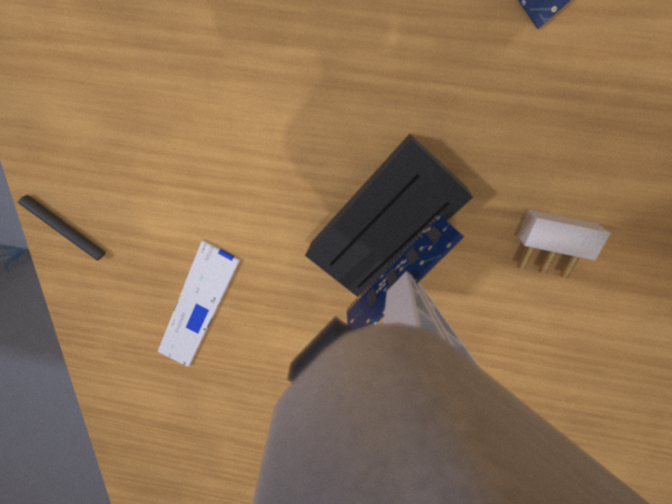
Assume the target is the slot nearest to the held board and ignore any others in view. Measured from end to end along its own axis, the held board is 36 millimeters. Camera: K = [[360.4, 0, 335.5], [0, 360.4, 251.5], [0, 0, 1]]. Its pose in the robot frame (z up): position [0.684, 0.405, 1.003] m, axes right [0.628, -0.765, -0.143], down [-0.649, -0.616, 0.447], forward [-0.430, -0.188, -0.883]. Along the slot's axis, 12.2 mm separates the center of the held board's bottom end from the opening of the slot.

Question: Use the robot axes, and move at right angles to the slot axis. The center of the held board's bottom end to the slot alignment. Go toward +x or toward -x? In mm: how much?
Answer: +x, 5.5 mm
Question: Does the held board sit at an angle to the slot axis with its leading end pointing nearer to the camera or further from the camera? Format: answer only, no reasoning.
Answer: further
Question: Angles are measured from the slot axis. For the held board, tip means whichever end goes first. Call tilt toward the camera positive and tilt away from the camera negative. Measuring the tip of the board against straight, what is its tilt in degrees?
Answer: -7°
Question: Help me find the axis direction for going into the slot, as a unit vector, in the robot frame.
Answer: [0.00, 0.00, -1.00]
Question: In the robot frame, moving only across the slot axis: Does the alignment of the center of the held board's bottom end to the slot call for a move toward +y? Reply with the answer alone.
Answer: no
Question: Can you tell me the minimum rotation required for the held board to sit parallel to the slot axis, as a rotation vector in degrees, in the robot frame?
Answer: [-1, -11, 0]
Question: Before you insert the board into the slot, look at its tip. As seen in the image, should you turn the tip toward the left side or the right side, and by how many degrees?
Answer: The right side, 9 degrees
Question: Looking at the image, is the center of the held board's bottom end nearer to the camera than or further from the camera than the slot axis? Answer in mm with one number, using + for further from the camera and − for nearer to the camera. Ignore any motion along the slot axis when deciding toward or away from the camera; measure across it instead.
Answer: +3.1
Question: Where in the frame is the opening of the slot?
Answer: (400, 248)
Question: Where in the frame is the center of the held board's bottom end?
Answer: (391, 264)
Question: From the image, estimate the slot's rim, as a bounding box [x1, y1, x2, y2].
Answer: [358, 203, 448, 287]
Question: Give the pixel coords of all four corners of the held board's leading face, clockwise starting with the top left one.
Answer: (436, 215), (438, 217), (350, 308), (347, 306)
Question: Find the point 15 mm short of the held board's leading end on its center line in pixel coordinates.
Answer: (395, 275)
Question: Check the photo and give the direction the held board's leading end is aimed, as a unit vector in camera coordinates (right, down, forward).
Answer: [0.00, -0.33, 0.94]
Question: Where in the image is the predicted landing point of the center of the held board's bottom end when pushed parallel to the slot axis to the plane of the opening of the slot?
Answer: (391, 253)
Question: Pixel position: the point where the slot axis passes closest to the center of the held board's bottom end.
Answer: (400, 258)
